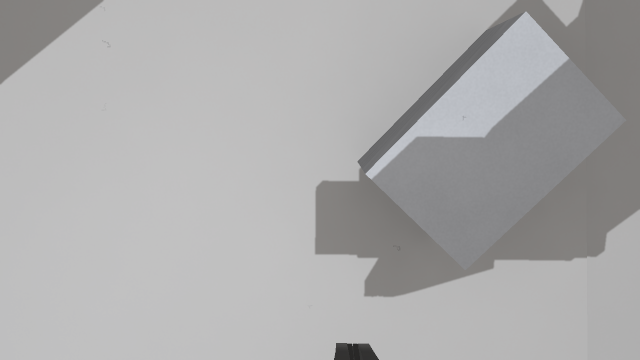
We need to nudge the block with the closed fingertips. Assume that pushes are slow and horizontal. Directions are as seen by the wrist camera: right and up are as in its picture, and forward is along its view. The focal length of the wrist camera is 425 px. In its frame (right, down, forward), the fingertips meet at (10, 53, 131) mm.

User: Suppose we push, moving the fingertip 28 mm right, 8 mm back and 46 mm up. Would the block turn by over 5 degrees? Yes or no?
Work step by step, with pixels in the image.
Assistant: The push goes from (352, 350) to (450, 203).
In the image, it goes mostly up.
The center of mass is at (476, 143). Projected to the push's height, it's at (488, 146).
The push's line passes through the center of mass.
Pushing up, through the center of mass, slides it with almost no turn.
Answer: No

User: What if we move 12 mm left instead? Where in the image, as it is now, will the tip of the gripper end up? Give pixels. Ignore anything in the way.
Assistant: (312, 350)
